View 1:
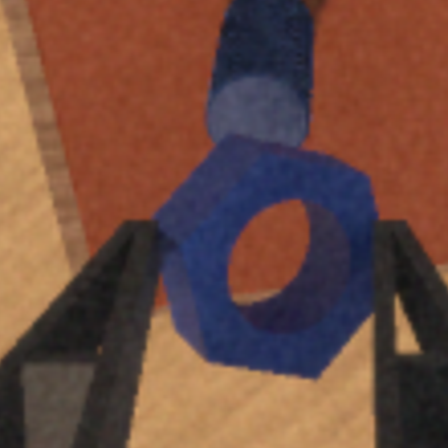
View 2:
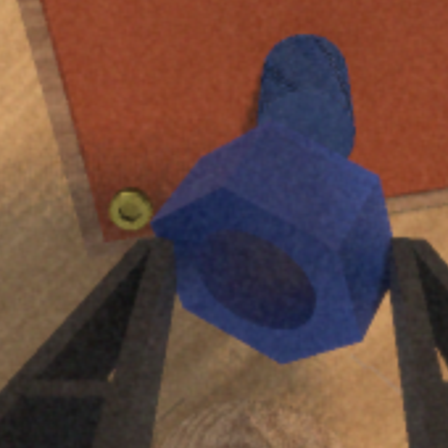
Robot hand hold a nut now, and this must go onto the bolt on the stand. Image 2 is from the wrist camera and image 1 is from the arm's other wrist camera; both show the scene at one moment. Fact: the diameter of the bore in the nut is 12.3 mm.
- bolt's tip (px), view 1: [257, 121]
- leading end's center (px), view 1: [252, 239]
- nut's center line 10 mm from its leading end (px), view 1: [290, 266]
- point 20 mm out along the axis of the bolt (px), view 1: [245, 223]
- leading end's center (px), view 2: [299, 208]
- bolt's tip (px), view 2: [305, 137]
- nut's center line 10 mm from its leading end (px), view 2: [255, 279]
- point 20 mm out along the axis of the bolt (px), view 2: [307, 214]
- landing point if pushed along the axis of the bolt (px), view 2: [299, 128]
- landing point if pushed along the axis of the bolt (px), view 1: [264, 130]
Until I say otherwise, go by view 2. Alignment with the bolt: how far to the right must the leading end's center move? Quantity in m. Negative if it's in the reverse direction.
0.0007
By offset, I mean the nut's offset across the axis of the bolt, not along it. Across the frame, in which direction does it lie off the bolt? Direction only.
left
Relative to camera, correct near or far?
Far
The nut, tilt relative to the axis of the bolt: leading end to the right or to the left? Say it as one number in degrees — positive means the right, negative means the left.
24
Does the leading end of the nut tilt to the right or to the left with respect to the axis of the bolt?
right
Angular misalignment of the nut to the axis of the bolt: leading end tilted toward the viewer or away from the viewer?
toward
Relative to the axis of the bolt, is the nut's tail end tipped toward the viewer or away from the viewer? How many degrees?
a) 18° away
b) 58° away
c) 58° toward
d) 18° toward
a
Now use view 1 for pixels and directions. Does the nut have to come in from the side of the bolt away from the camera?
Yes
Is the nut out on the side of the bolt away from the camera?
Yes
